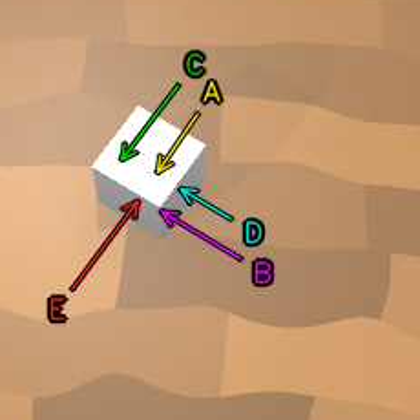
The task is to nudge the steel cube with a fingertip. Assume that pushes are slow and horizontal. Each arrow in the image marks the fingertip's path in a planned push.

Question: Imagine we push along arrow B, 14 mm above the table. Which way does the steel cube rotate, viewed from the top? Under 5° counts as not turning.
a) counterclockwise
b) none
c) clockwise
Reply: c

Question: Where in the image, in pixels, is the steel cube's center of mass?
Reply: (150, 173)

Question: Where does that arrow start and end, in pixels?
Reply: From (240, 259) to (162, 212)
